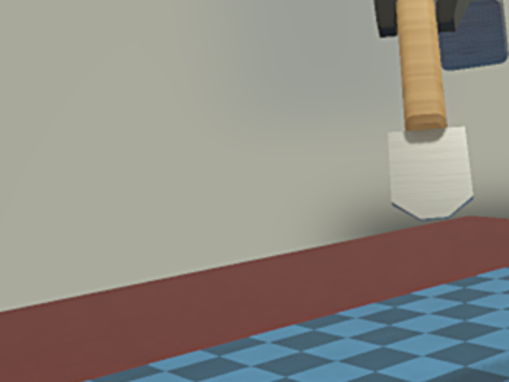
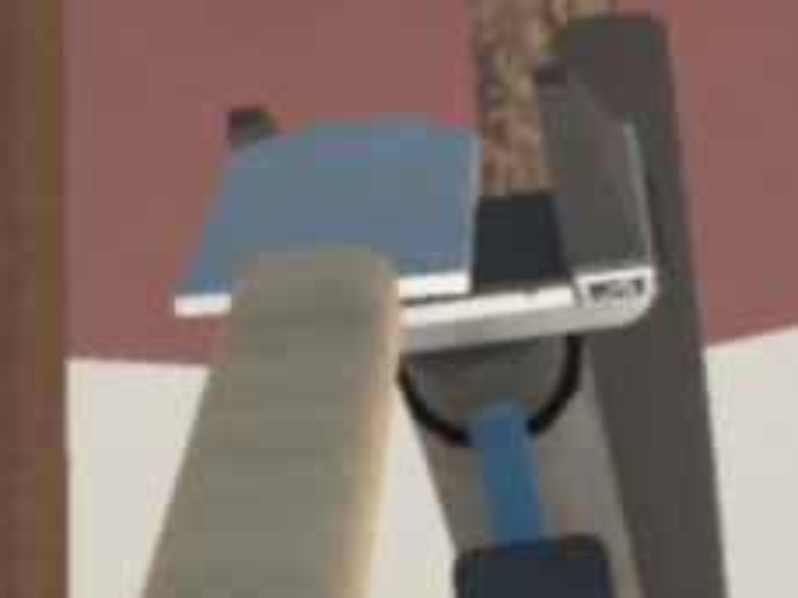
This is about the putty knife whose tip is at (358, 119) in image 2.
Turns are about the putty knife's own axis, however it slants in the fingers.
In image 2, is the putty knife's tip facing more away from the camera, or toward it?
Away
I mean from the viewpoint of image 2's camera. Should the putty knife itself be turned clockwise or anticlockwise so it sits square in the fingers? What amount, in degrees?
5 degrees clockwise
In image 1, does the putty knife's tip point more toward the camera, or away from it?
Toward
